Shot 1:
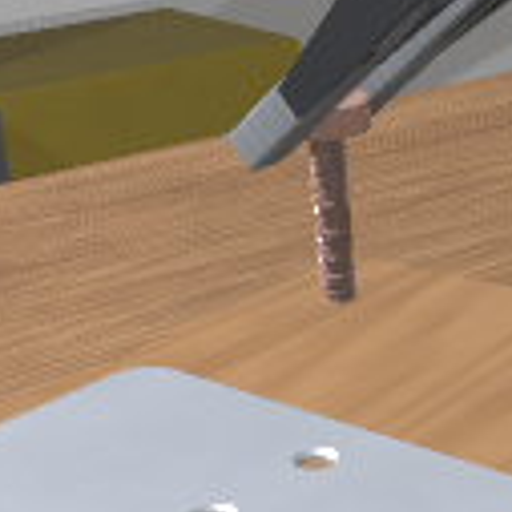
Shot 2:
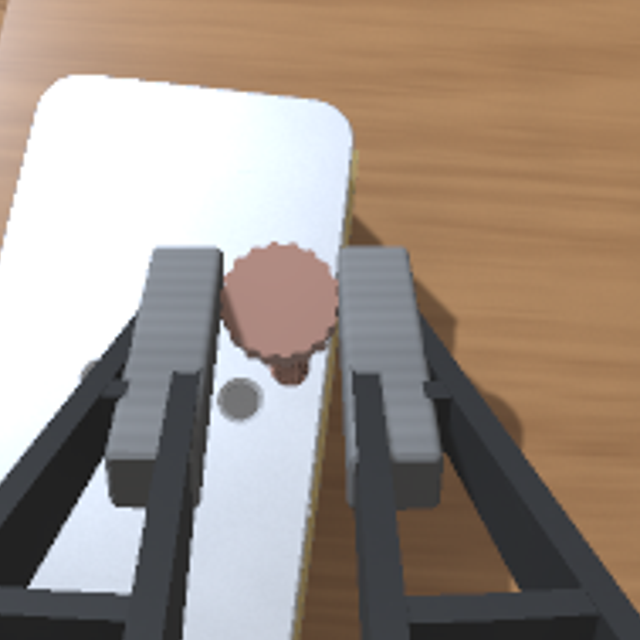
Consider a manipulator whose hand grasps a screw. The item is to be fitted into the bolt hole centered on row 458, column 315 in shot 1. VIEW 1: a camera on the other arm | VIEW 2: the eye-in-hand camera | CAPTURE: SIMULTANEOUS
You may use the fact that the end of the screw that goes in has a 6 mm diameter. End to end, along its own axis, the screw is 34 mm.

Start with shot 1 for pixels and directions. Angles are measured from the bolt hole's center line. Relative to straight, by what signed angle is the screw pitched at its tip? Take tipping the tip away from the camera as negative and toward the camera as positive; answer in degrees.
-2°

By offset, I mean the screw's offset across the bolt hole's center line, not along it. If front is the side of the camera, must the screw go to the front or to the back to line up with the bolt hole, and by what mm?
To the front, 6.2 mm.

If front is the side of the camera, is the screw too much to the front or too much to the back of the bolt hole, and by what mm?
Too much to the back, 6.2 mm.

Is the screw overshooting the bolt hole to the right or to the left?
right
